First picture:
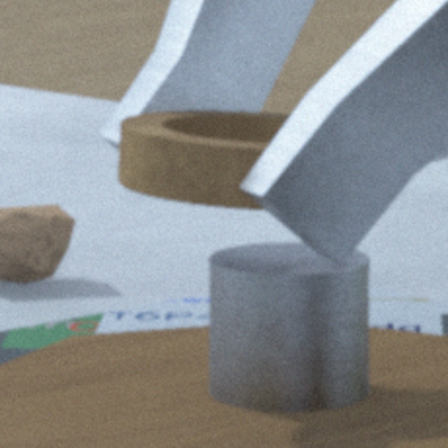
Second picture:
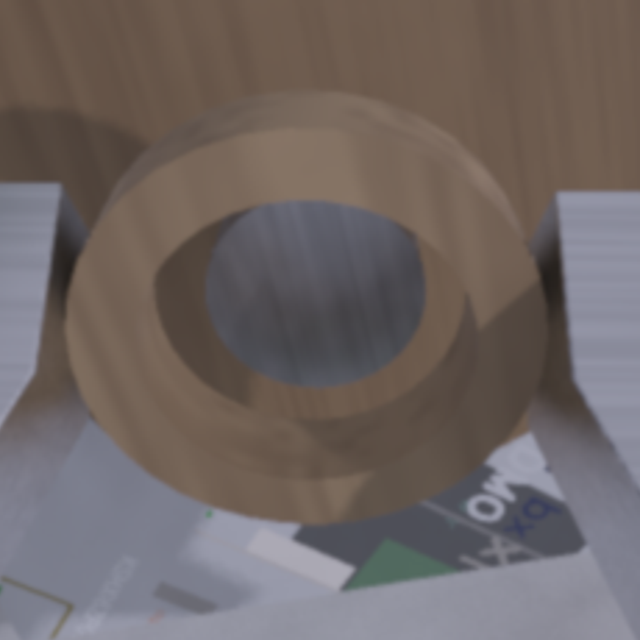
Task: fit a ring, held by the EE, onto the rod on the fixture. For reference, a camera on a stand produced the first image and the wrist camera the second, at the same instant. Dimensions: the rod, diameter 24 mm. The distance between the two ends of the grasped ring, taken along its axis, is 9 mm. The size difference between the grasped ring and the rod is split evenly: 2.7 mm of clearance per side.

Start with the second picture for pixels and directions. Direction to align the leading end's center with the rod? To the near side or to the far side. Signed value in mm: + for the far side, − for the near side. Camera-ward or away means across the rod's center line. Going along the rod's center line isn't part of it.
5

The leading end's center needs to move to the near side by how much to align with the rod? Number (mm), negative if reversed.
-5

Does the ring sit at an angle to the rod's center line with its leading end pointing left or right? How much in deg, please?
0 degrees

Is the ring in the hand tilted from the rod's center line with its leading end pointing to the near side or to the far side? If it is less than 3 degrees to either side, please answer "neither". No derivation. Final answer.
near side
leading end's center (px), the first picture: [257, 189]
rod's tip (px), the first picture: [289, 258]
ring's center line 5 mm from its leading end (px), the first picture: [259, 155]
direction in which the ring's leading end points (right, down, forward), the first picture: [-0.06, 0.97, 0.22]
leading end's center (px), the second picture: [309, 299]
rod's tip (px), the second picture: [315, 295]
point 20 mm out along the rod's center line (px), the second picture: [311, 402]
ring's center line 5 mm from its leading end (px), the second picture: [308, 329]
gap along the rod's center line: 11 mm
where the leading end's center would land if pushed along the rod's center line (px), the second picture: [312, 249]
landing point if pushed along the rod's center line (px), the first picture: [257, 262]

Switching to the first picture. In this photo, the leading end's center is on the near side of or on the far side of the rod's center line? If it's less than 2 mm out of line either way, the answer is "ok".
near side

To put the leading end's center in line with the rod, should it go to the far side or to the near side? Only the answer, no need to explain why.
far side

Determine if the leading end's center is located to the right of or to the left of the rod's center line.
left

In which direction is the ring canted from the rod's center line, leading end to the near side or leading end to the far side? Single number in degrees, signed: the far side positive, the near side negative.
-2

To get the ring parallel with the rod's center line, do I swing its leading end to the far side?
yes
